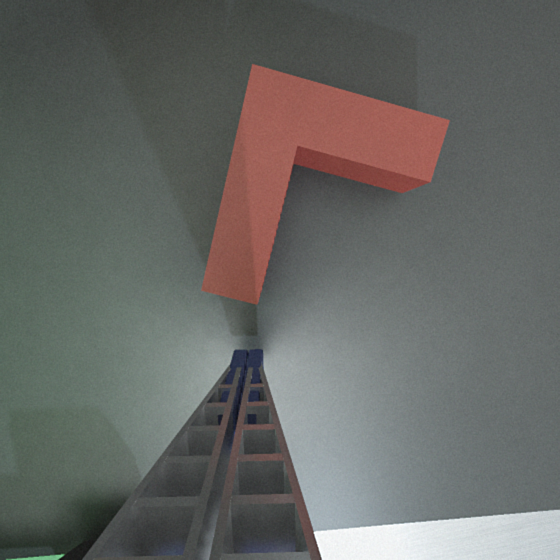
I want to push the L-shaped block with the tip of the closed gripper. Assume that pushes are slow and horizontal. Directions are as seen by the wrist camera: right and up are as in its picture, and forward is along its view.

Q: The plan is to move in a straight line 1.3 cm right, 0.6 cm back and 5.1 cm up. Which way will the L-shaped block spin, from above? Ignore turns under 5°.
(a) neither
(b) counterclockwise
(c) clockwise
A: a

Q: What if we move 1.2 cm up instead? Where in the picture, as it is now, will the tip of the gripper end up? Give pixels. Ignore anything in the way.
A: (249, 336)

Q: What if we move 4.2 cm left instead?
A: (150, 364)

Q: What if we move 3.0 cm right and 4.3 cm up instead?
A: (319, 261)
